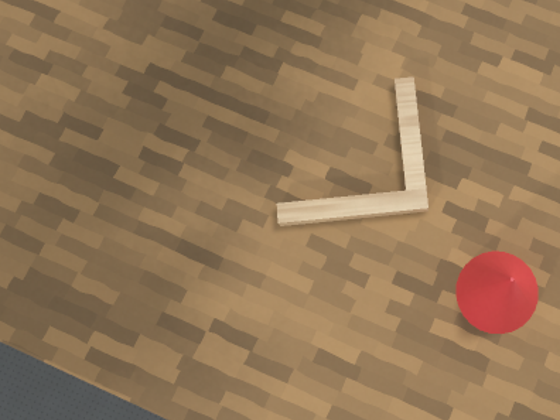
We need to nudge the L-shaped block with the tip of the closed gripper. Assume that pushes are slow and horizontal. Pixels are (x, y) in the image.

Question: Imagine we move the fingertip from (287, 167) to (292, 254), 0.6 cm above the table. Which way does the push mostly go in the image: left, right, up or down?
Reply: down

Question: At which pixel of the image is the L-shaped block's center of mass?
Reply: (378, 174)

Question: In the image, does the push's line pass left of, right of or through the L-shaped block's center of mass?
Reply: Left of it

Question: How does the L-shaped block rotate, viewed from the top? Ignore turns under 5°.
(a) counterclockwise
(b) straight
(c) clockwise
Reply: a
